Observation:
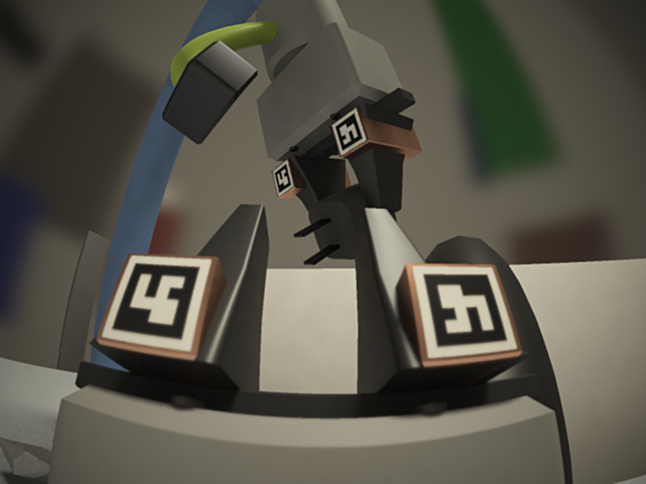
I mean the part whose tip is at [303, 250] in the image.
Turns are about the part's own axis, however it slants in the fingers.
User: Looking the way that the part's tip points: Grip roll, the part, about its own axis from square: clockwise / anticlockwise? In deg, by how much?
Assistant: 12.4° anticlockwise
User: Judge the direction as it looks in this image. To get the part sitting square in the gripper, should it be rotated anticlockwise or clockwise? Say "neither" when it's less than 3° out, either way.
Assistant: anticlockwise
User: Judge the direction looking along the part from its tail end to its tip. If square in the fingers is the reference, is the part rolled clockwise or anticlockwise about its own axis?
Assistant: anticlockwise
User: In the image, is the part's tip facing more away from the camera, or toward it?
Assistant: toward
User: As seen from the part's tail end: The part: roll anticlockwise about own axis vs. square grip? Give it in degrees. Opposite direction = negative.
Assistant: 12.4
